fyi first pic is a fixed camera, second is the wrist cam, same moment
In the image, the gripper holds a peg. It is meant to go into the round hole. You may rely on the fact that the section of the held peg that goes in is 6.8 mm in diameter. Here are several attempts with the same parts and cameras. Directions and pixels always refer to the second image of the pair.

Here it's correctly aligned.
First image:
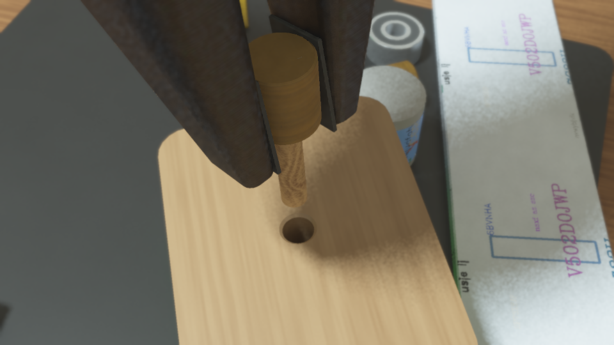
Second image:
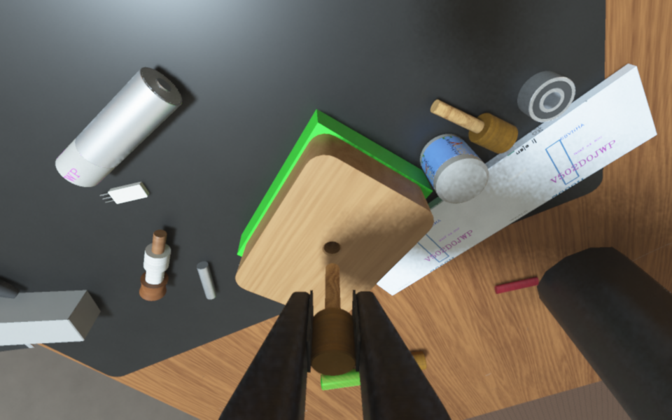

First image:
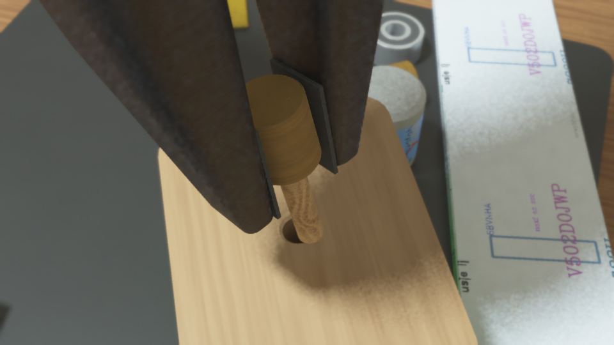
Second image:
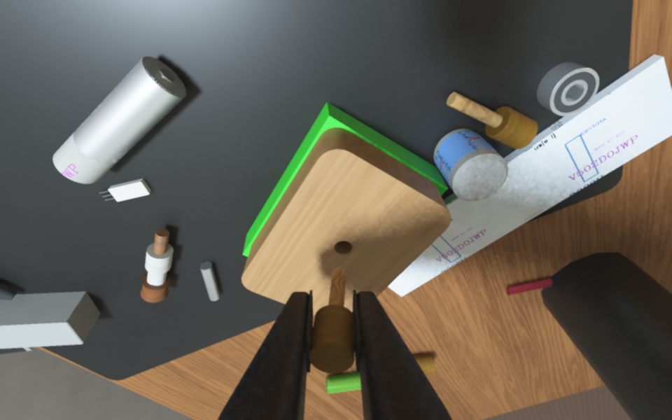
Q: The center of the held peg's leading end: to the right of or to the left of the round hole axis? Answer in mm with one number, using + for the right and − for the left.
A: -3
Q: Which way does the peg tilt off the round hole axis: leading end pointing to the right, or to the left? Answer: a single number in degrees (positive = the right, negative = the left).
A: 5
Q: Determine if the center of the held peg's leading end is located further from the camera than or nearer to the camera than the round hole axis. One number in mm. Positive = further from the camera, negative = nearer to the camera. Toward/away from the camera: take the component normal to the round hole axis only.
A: 8
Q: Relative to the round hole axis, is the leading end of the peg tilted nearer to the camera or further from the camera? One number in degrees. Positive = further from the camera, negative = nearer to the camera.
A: 7
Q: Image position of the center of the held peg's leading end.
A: (339, 272)

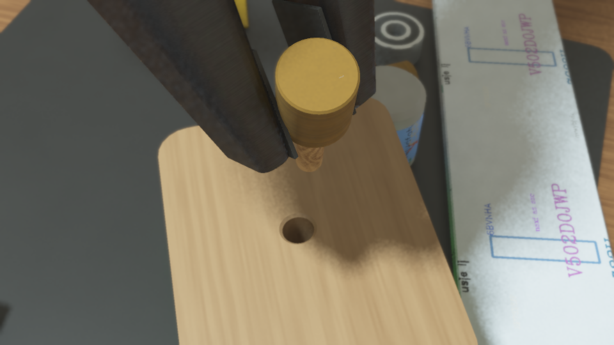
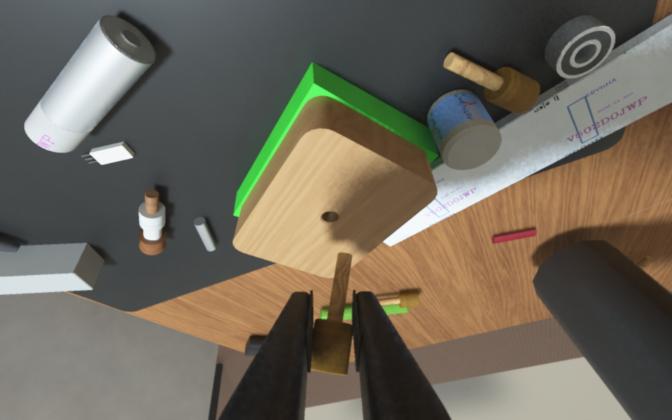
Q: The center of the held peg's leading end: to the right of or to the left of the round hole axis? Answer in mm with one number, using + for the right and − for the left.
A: 7
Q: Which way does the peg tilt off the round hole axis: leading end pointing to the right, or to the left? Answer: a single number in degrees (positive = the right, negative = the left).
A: 10
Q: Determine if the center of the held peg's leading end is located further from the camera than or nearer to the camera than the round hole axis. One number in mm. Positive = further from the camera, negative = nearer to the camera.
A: -1
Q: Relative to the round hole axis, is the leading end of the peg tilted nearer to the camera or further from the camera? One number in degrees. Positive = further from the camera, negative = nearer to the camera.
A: -18
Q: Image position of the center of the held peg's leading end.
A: (345, 254)

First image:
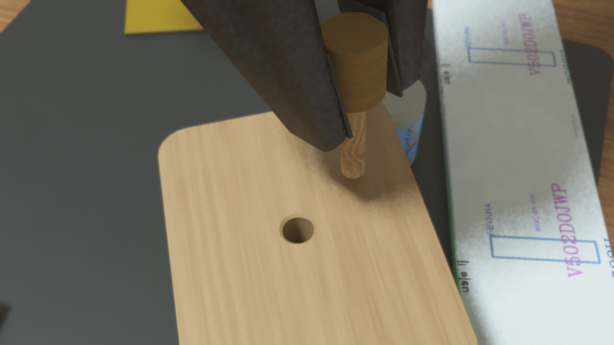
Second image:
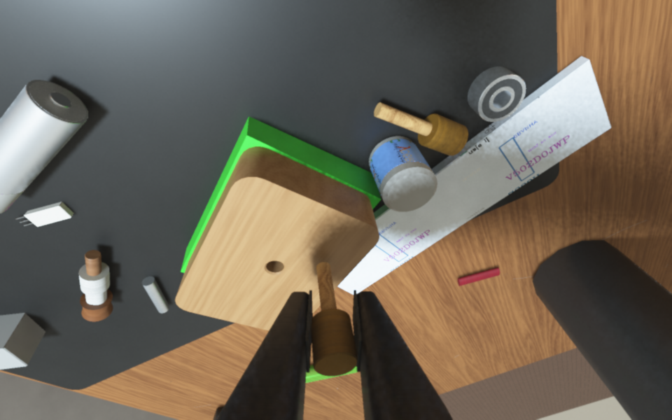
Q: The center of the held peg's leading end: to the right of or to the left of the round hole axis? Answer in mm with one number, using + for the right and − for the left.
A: 24
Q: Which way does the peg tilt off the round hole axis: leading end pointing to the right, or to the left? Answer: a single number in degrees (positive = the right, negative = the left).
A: -2
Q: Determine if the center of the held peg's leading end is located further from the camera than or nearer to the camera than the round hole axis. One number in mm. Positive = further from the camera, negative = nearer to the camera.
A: -4
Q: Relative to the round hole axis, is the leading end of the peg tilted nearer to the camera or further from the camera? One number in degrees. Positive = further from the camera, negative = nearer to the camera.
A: 2
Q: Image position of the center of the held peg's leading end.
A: (323, 266)

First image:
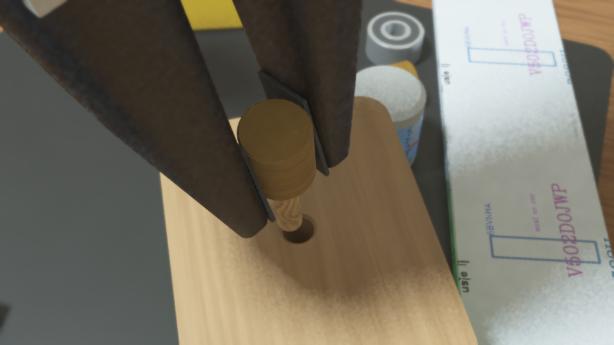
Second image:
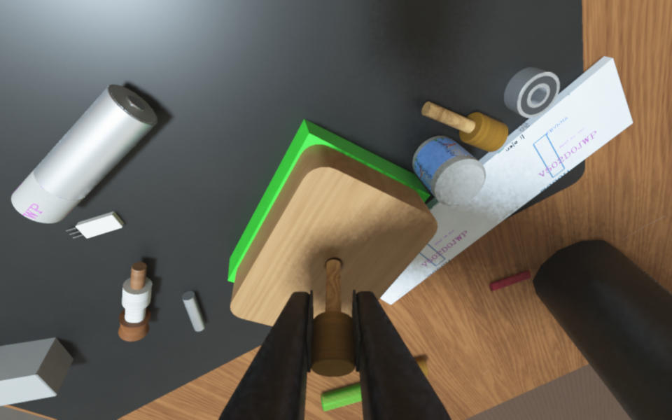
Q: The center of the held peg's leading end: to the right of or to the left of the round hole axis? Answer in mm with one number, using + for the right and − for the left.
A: 0
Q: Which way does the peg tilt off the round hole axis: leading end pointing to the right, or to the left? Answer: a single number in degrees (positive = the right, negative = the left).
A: 9
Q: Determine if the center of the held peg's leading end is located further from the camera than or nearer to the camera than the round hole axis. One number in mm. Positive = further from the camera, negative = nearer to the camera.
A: -3
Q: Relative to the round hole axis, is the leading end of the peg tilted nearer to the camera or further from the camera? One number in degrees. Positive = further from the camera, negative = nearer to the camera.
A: -8
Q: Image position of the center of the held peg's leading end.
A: (333, 264)
